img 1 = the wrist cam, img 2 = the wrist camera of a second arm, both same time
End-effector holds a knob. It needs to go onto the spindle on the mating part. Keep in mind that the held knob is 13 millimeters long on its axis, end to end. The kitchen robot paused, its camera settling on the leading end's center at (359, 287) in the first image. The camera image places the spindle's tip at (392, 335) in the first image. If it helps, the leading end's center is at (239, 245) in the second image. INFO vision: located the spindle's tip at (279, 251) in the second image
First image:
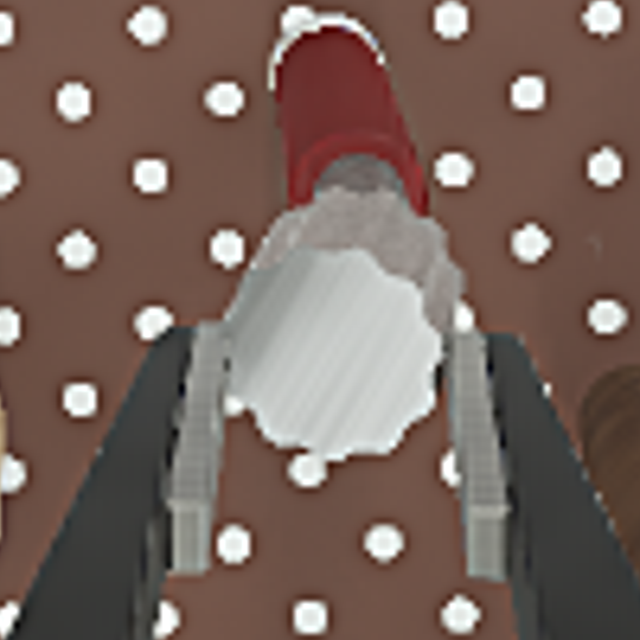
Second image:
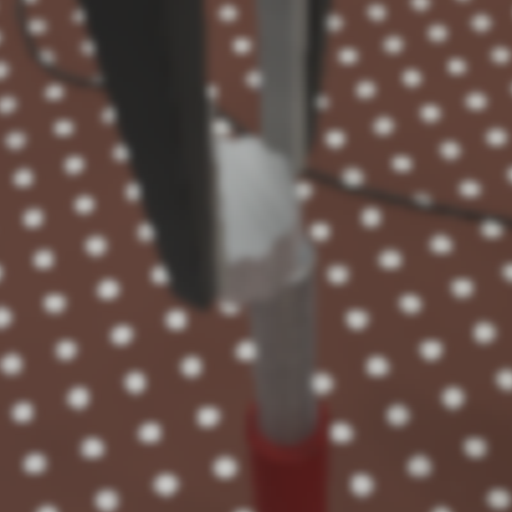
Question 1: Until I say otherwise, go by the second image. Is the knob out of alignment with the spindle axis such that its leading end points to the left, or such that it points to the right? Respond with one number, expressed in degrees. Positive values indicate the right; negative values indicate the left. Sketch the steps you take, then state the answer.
Leading end at (239, 245)
10 mm back along its center line: (231, 210)
If it were straight, that would be at (234, 193)
The difference has a component of 3.6 px to the left
At about 9.2 px/mm, that's 3.6 / 9.2 = 0.4 mm
Its rear end leans asin(0.4 / 10) = 2° that way, so its leading end points to the right
Answer: 2
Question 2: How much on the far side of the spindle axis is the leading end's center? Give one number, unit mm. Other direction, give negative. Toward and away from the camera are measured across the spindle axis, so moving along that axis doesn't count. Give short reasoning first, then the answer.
The second image: leading end at (239, 245), spindle at (279, 251)
The first image: leading end at (359, 287), spindle at (392, 335)
Let g be the gap along the axis, d the offset away from the second image's camera, and s the offset to the right in the second image
s ≈ -4.7 mm
In the second image it looks 0.8 mm out along the axis: 0.57 g + 0.82 d + 0.02 s = 0.8
In the first image it looks -1.5 mm across the axis (right is positive): 0.95 d + 0.31 s = -1.5
Solving: g = 1.6 mm, d = 0.0 mm
Answer: 0.0
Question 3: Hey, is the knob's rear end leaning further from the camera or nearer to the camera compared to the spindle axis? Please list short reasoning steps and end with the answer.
Leading end at (239, 245)
10 mm back along its center line: (231, 210)
If it were straight, that would be at (234, 193)
The difference has a component of 15.5 px nearer to the camera
At about 7.35 px/mm, that's 15.5 / 7.35 = 2.1 mm
Its rear end leans asin(2.1 / 10) = 12° that way, so its leading end points further from the camera
Answer: Nearer
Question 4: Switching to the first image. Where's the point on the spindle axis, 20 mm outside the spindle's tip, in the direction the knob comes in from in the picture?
(413, 422)
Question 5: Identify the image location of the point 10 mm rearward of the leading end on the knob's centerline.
(337, 336)
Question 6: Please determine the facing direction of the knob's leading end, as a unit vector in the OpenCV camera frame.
[0.22, -0.13, 0.97]
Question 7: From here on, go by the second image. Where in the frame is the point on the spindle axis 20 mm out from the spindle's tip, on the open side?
(275, 142)
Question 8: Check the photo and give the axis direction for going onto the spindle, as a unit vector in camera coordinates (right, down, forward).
[0.01, 0.66, 0.75]
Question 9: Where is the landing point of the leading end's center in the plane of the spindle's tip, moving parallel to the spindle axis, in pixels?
(239, 254)
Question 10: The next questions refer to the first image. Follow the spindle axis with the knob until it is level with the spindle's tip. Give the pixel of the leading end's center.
(357, 281)
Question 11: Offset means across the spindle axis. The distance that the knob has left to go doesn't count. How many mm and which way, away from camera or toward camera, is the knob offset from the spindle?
4.4 mm toward the camera.
